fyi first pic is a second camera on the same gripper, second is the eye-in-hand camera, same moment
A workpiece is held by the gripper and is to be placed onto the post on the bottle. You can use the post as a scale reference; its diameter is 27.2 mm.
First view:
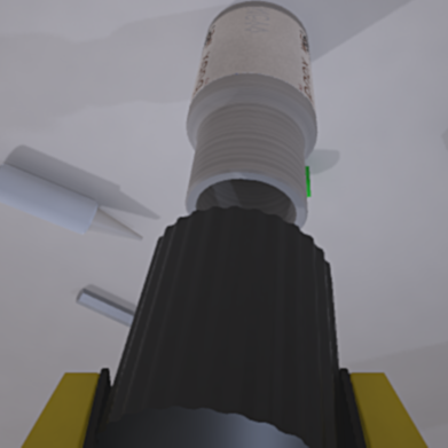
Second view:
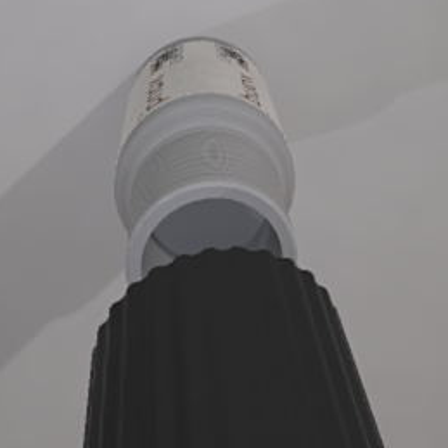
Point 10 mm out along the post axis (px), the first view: (242, 256)
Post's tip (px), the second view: (212, 264)

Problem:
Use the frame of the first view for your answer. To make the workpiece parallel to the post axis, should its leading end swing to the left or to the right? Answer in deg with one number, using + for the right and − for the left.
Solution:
-2
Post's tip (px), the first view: (245, 212)
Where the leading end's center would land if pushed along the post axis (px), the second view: (213, 281)
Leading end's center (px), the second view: (219, 353)
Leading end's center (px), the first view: (240, 271)

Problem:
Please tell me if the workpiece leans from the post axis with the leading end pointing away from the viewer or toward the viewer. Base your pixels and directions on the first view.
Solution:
Away
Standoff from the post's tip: 15 mm
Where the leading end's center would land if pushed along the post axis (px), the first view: (245, 204)
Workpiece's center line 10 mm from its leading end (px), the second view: (228, 424)

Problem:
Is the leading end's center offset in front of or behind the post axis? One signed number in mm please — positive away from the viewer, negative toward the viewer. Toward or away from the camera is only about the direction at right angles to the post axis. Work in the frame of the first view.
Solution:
-3

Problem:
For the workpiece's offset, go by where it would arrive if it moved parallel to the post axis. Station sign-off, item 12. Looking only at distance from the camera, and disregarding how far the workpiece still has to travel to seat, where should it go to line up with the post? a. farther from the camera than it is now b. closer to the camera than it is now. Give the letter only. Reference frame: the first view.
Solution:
a
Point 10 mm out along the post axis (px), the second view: (216, 309)
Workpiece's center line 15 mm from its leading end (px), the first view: (230, 359)
